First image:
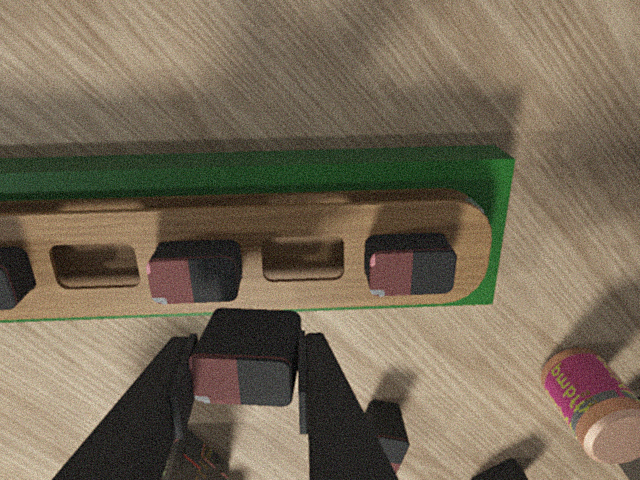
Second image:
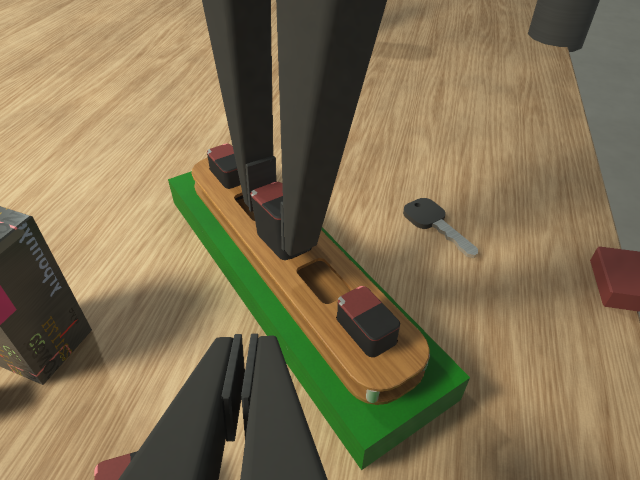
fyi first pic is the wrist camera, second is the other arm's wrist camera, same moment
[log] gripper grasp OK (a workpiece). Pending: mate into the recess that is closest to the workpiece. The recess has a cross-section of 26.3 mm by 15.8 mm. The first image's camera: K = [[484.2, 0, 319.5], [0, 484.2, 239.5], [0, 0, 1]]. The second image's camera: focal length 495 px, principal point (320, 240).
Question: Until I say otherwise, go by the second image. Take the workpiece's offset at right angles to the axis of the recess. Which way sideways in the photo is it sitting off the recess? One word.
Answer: left
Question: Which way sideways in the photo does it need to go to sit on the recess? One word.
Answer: right
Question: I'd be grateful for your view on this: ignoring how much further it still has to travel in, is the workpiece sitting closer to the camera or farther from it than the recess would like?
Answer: farther
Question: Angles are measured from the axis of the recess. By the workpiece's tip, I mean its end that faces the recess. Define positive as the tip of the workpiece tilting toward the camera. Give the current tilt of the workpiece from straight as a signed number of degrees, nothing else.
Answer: 6
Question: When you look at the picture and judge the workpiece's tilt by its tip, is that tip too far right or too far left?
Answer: The tip is too far right.
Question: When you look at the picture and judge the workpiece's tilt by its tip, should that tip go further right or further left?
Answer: The tip should go further left.
